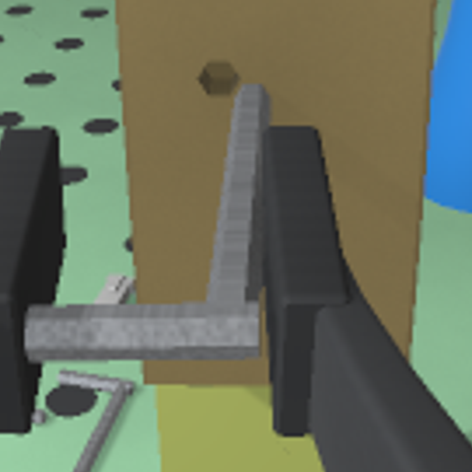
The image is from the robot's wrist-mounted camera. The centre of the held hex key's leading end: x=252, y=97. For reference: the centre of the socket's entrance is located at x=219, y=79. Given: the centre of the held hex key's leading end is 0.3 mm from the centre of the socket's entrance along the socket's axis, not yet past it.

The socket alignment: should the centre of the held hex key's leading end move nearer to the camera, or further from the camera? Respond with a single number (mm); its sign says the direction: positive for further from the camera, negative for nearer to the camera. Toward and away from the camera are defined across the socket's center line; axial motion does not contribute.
-2
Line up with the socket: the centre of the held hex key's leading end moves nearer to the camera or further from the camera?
nearer
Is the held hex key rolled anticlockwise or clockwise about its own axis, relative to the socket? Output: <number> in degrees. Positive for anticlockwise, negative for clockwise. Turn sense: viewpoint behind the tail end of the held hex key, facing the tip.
2
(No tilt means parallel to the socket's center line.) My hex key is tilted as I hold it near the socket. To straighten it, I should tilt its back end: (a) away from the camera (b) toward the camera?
a
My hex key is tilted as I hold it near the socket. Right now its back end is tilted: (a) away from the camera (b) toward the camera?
b
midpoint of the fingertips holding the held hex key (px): x=161, y=188
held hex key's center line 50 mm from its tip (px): x=235, y=279
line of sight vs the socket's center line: 25°
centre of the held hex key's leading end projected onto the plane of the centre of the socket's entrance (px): x=253, y=96
